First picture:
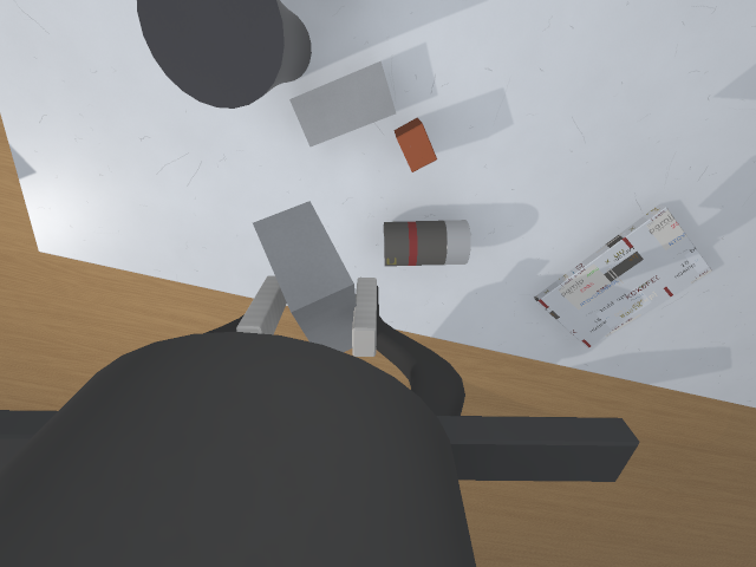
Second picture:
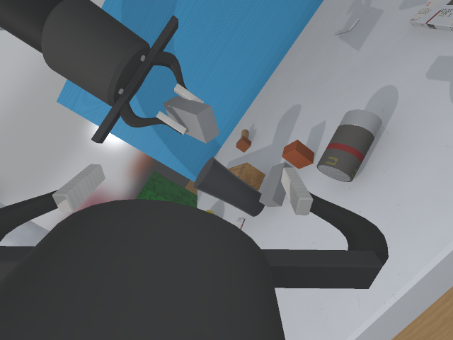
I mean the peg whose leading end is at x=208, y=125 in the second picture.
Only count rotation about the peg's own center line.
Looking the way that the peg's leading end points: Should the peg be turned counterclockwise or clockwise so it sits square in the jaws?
Clockwise
